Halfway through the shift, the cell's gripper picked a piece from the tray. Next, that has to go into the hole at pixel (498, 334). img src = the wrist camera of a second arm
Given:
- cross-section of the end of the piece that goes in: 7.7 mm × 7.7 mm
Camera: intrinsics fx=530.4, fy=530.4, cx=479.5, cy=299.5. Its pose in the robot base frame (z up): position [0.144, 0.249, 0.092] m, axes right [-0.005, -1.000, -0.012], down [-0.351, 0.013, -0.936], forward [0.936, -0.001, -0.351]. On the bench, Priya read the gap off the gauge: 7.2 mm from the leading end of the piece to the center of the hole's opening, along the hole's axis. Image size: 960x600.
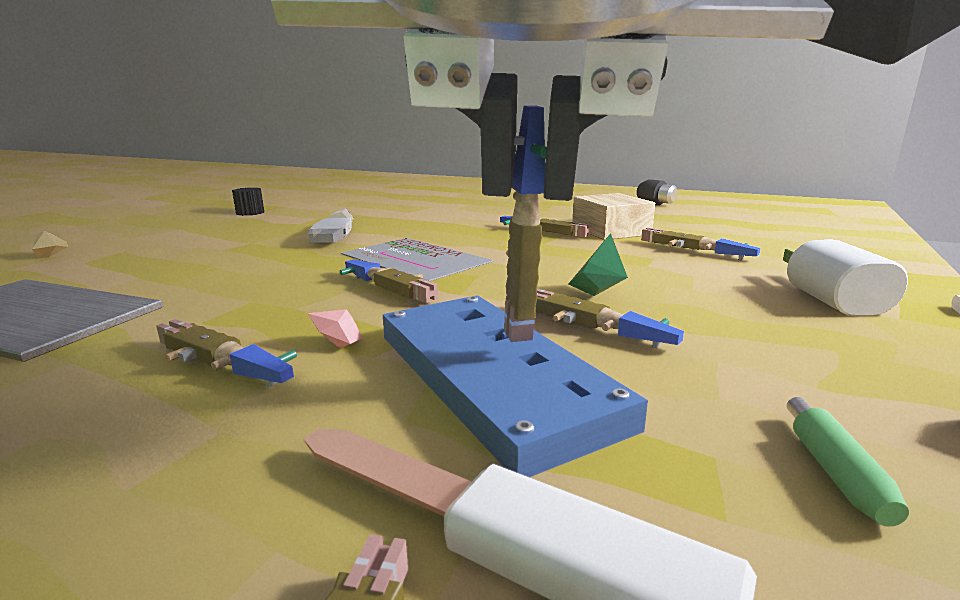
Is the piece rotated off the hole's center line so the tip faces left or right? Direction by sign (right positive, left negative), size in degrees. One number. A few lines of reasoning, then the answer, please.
Tip at [518, 336]
50 mm back along its center line: [528, 188]
If it were straight, that would be at [520, 186]
The difference has a component of 7.5 px right
At about 3.33 px/mm, that's 7.5 / 3.33 = 2.3 mm
Its tail end leans asin(2.3 / 50) = 3° that way, so its tip points left
Final answer: -3
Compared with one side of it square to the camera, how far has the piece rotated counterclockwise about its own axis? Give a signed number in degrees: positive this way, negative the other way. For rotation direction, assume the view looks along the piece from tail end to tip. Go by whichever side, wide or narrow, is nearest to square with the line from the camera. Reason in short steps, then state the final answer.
Across its tip, its midline runs from [507, 337] to [528, 335]
Square to the camera, that would run from [506, 335] to [529, 336]
So it's rolled about 20° counterclockwise
Final answer: 20
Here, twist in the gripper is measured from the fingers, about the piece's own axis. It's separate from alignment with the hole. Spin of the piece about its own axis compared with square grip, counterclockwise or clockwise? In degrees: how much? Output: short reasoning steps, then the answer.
Across its tip, its midline runs from [507, 337] to [528, 335]
Square in the fingers, that would run from [506, 335] to [529, 337]
So it's rolled about 23° counterclockwise
Final answer: Counterclockwise, 23°
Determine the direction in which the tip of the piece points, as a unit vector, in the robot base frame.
[0.07, 0.04, -1.00]
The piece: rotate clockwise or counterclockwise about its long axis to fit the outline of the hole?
Counterclockwise
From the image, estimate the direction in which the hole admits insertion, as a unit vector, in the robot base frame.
[0.00, 0.00, -1.00]
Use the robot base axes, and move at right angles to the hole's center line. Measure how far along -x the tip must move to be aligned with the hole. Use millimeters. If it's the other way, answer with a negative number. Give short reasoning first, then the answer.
Move right ≈ -6.8 mm, along [-0.06, -1.00, 0.00]
Move farther from the camera ≈ 16.9 mm, along [1.00, -0.06, 0.00]
x: -6.8 × -0.06 + 16.9 × 1.0 = 17.3 mm
Final answer: -17.3
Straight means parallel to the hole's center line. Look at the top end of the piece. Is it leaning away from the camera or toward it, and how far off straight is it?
Toward the camera, 4 degrees
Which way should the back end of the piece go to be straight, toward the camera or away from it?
Away from the camera, by 4°.
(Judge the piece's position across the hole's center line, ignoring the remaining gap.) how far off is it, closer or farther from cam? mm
closer, 16.9 mm
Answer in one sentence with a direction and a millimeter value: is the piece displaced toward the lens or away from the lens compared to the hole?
It is displaced 16.9 mm toward the lens.
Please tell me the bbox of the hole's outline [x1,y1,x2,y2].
[483, 328, 514, 341]
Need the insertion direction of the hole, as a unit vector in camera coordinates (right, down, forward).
[0.01, 0.94, 0.35]
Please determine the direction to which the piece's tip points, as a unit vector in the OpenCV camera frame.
[-0.03, 0.91, 0.41]
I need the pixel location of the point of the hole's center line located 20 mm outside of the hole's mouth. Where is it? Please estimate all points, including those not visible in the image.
[498, 283]
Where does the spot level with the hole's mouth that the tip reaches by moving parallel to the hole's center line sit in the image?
[517, 355]
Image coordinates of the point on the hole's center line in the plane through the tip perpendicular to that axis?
[498, 316]
